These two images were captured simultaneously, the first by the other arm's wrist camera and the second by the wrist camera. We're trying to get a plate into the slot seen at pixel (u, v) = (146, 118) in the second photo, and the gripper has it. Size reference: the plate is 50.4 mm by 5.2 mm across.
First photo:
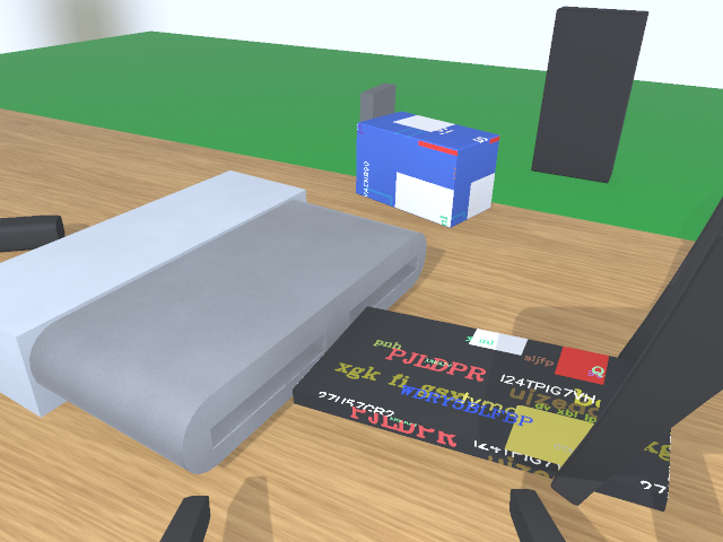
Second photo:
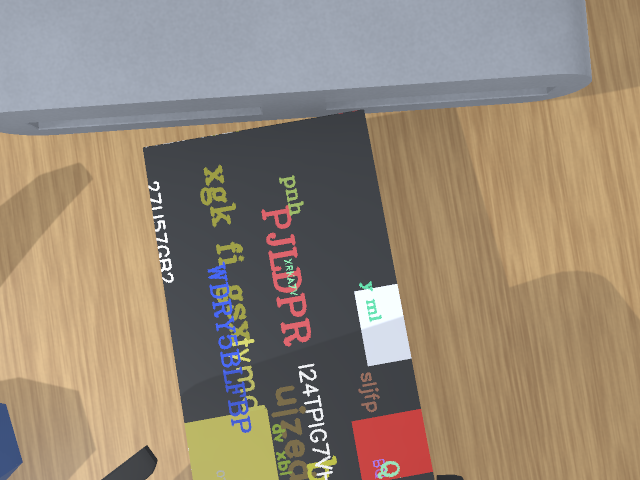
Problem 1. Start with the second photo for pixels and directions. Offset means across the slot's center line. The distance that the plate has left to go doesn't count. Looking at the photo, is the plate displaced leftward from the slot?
No
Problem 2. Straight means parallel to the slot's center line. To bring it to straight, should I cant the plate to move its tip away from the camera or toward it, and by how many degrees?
Tip toward the camera, 5°
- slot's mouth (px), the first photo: [275, 384]
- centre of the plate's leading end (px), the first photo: [333, 350]
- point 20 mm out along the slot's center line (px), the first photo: [331, 410]
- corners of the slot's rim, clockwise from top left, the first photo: [211, 429], [325, 333], [325, 349], [213, 448]
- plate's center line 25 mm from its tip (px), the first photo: [405, 367]
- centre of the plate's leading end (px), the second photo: [254, 131]
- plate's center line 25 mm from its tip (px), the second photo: [273, 238]
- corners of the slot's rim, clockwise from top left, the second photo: [25, 123], [259, 107], [262, 114], [38, 129]
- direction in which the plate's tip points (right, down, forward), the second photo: [-0.18, -0.98, 0.10]
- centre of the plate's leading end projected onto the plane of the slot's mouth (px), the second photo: [253, 111]
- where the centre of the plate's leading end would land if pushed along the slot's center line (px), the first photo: [322, 345]
